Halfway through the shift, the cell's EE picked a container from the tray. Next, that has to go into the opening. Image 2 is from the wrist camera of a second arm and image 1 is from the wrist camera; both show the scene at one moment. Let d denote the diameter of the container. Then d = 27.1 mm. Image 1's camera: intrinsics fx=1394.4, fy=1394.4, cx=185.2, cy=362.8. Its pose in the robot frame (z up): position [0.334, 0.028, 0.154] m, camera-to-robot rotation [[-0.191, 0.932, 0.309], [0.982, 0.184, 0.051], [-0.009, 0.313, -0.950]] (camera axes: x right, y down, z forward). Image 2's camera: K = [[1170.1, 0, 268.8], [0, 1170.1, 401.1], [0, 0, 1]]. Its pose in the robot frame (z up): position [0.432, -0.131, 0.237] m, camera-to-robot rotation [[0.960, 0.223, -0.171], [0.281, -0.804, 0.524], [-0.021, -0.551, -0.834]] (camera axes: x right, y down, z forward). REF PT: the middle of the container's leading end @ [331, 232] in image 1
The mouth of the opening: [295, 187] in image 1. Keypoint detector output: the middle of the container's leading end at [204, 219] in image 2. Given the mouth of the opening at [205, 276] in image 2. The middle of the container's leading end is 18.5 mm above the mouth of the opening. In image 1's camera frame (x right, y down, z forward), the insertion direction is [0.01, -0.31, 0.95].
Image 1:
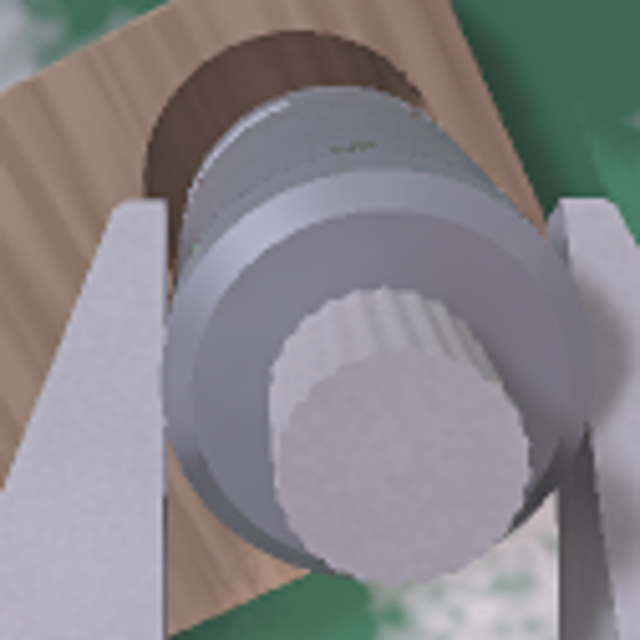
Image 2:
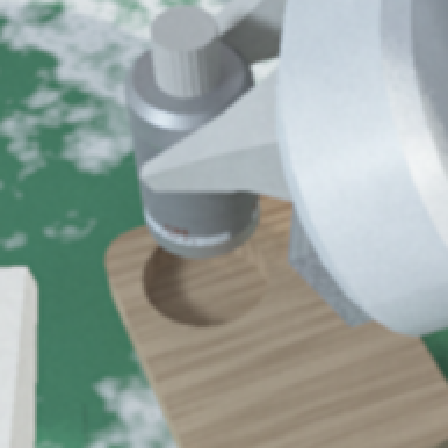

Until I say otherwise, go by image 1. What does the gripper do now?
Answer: Move the container 2 mm left. Then guide it straight in.

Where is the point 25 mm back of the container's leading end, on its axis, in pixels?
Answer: [353, 307]

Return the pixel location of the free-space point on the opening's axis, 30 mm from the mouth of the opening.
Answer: [318, 256]

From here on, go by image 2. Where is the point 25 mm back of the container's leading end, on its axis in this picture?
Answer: [195, 143]

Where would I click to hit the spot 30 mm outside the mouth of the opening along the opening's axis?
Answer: [196, 191]

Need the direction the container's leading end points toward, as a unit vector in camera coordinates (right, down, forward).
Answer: [0.02, 0.53, 0.85]

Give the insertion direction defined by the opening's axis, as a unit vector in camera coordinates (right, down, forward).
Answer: [0.02, 0.55, 0.83]

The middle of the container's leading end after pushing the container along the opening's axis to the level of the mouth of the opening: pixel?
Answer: [209, 269]

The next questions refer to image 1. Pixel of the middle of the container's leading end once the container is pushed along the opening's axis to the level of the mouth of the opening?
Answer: [315, 192]
